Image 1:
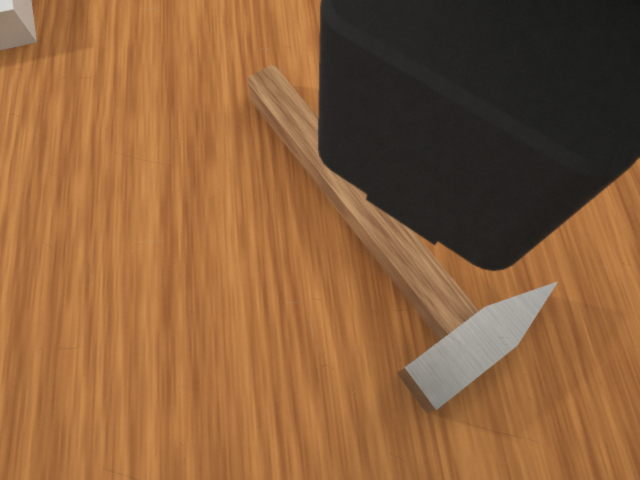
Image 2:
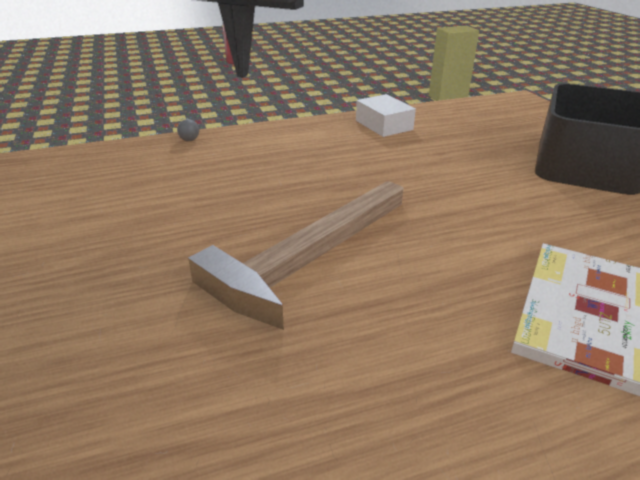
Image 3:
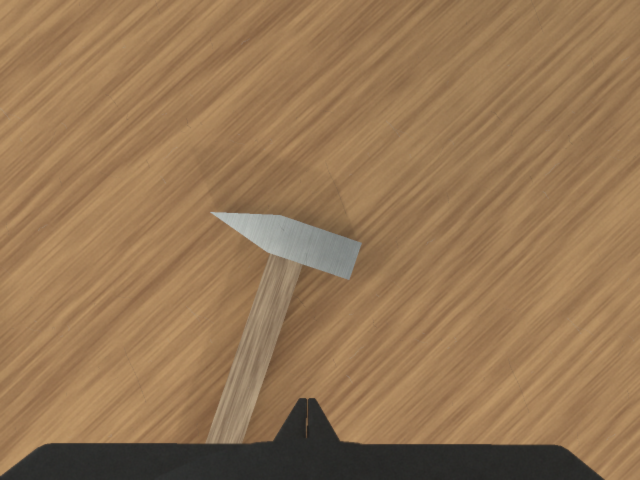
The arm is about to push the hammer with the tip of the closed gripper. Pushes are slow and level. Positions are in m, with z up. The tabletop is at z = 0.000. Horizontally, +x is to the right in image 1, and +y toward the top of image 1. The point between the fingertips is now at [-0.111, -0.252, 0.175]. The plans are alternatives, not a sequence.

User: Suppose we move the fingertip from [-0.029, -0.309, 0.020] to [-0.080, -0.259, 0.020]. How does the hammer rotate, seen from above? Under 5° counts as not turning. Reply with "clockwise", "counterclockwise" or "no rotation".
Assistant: no rotation

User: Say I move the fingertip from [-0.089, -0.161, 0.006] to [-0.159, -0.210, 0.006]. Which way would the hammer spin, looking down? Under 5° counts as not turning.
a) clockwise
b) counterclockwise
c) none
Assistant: b

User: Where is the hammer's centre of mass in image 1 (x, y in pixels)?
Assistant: [454, 325]

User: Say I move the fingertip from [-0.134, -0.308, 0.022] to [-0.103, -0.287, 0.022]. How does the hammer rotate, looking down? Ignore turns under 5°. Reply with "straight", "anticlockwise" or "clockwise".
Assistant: straight

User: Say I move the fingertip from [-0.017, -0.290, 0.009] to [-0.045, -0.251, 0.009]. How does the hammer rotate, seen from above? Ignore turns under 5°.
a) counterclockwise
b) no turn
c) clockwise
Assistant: a
